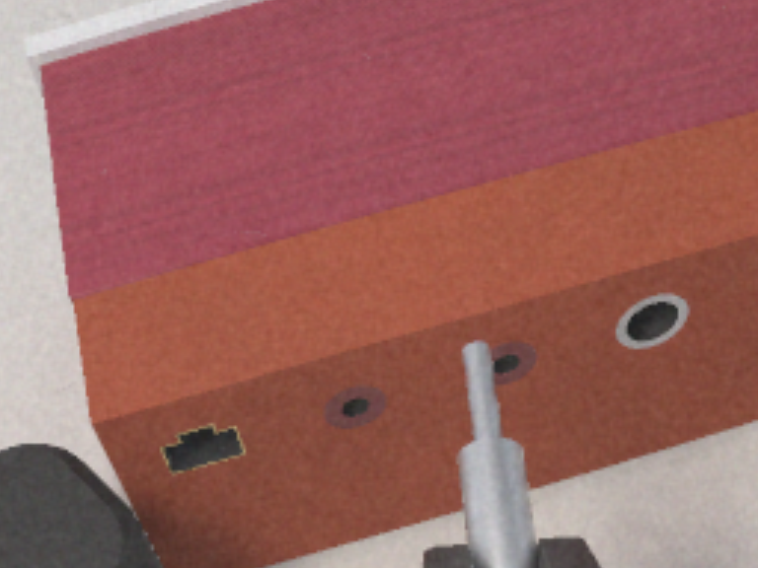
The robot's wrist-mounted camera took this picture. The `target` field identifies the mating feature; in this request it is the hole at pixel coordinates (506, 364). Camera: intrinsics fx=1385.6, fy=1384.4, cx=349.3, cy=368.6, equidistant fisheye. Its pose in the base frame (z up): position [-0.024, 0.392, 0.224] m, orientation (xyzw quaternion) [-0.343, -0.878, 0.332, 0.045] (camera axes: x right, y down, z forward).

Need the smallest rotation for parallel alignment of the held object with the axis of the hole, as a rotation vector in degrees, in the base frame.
[4, -2, 11]

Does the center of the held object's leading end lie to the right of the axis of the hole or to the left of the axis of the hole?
Left

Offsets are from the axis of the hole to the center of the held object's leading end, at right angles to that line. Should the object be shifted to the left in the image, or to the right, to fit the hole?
It should be shifted to the right.

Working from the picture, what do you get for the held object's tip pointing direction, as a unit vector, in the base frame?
[-0.60, -0.80, 0.07]

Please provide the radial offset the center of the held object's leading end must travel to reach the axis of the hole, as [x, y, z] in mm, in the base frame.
[-7.4, 3.6, -28.3]

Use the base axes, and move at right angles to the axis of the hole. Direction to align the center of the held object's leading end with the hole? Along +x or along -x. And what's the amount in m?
-x, 0.0074 m

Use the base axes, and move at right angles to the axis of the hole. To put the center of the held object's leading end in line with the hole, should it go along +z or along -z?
-z

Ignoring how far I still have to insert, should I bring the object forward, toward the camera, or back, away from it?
I should bring it back.

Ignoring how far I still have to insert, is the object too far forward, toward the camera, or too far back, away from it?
It's too far forward.

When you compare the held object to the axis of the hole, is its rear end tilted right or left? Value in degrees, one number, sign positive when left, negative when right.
11
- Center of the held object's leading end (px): (475,346)
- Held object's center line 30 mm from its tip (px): (500,533)
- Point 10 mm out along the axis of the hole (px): (524,409)
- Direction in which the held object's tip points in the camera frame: [-0.06, -0.82, 0.57]
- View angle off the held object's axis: 55°
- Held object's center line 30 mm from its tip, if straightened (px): (542,516)
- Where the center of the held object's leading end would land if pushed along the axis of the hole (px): (442,262)
